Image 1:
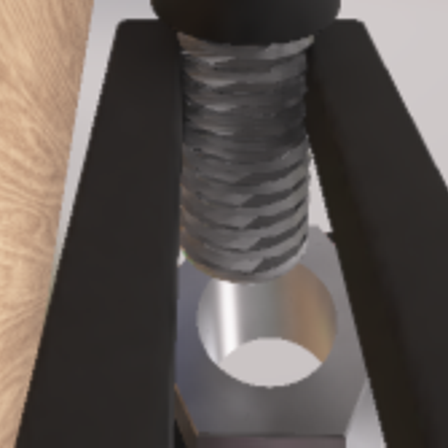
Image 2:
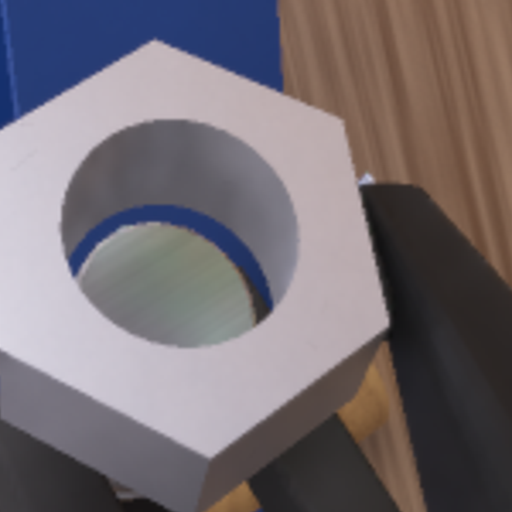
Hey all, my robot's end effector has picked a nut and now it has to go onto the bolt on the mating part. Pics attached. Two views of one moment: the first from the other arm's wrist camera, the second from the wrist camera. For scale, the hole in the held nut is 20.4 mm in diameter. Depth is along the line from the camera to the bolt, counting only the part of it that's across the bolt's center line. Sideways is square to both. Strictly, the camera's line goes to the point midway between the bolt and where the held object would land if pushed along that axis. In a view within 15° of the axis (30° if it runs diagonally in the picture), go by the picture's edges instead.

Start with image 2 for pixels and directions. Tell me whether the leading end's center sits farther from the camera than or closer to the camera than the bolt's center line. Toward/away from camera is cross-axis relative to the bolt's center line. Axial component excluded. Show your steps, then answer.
Image 2: leading end at (165, 306), bolt at (165, 312)
Image 1: leading end at (266, 313), bolt at (241, 234)
Let g be the gap along the axis, d the offset away from image 2's camera, and s the offset to the right in image 2
s ≈ -0.2 mm
In image 2 it looks 0.5 mm out along the axis: 0.38 g + 0.93 d = 0.5
In image 1 it looks 9.8 mm out along the axis: 0.77 g - 0.28 d + 0.57 s = 9.8
Solving: g = 11.4 mm, d = -4.1 mm
So: closer

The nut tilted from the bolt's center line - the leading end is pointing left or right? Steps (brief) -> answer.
Leading end at (165, 306)
10 mm back along its center line: (173, 261)
If it were straight, that would be at (186, 266)
The difference has a component of 13.9 px left
At about 11.63 px/mm, that's 13.9 / 11.63 = 1.2 mm
Its tail end leans asin(1.2 / 10) = 7° that way, so its leading end points right
So: right
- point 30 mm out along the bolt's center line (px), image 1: (239, 411)
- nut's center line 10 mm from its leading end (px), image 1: (269, 367)
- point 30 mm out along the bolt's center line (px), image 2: (229, 189)
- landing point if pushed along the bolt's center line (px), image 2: (144, 346)
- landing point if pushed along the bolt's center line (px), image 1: (267, 243)

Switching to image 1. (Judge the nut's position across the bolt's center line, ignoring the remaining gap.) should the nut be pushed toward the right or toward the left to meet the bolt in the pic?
toward the left

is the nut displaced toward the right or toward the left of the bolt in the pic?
toward the right
